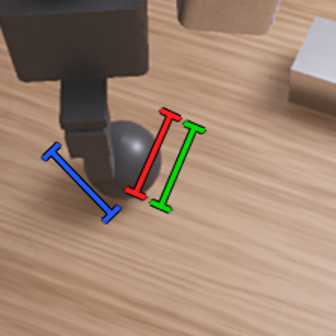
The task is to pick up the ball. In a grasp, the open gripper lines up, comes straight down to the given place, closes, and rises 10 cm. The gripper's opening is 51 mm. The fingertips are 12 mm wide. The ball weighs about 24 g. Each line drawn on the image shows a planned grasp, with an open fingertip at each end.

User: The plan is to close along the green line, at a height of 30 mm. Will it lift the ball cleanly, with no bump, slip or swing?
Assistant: No
